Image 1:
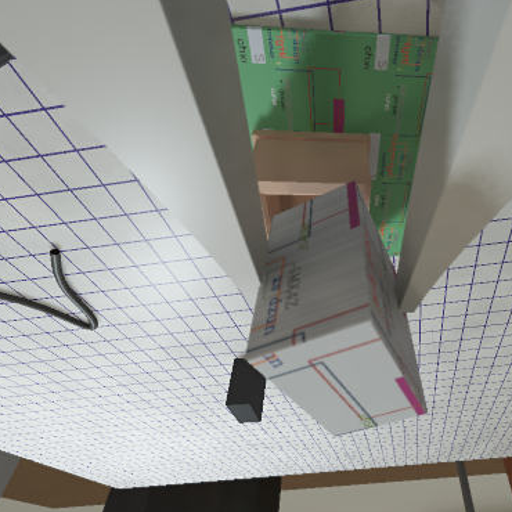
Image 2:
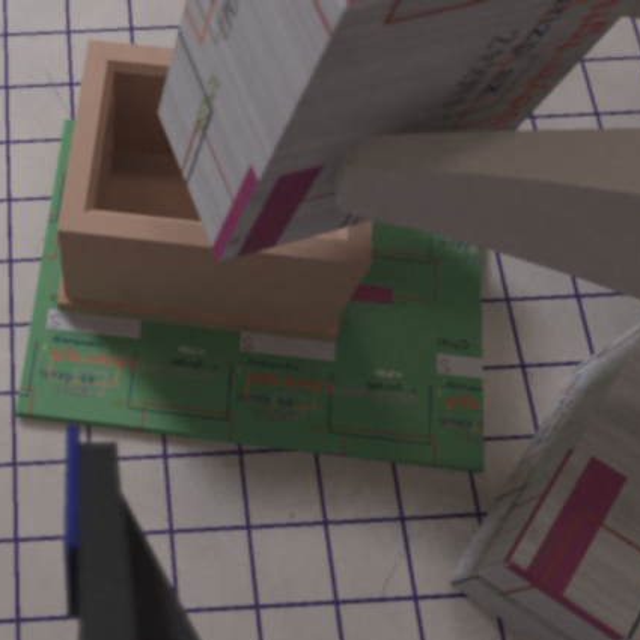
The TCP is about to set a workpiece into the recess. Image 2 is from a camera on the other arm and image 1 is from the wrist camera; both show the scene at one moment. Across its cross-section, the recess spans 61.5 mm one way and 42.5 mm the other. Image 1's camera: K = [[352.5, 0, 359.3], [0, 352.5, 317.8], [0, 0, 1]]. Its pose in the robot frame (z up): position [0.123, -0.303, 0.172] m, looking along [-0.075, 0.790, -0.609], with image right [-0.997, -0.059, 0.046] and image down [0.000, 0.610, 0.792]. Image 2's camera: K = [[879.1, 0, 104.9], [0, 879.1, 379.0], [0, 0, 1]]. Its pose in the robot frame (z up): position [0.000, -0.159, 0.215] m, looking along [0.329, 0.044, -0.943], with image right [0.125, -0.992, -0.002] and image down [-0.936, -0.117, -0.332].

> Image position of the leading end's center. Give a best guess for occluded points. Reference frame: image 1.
(341,249)
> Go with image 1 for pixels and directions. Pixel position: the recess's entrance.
(312,246)
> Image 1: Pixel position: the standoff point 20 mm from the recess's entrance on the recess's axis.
(311,272)
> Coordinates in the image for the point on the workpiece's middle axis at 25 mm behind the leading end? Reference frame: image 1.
(343,284)
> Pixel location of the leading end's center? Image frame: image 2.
(304,157)
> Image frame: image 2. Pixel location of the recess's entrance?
(222,146)
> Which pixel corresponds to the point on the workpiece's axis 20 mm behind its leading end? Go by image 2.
(334,103)
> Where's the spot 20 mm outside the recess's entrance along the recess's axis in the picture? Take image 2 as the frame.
(233,97)
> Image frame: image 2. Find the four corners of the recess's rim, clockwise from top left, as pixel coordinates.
(113,66), (346,90), (339,232), (93,205)
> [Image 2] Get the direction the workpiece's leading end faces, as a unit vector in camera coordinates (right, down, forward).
[-0.09, 0.31, 0.95]
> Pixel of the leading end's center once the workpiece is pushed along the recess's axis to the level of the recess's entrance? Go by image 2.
(286,205)
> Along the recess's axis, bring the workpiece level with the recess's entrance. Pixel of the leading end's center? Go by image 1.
(341,221)
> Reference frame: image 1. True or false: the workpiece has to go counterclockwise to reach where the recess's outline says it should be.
False.
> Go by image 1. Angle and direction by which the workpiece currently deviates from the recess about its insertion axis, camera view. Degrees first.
26° counterclockwise
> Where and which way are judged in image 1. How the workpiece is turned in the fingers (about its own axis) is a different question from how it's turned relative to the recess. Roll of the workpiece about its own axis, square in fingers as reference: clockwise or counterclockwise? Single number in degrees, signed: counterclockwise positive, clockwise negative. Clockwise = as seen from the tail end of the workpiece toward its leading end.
26
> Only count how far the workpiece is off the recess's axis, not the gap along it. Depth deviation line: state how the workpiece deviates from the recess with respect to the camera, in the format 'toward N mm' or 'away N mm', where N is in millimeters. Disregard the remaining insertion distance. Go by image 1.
toward 17.6 mm
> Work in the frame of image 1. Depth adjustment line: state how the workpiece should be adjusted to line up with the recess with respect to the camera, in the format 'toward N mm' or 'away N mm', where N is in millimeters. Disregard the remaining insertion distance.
away 17.6 mm
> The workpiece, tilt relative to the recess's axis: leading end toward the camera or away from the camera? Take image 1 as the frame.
away
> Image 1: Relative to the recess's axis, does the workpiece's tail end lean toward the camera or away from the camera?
toward
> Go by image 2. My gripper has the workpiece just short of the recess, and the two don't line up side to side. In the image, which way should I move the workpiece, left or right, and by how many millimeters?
Left, 19.5 mm
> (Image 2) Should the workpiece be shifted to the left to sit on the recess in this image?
Yes
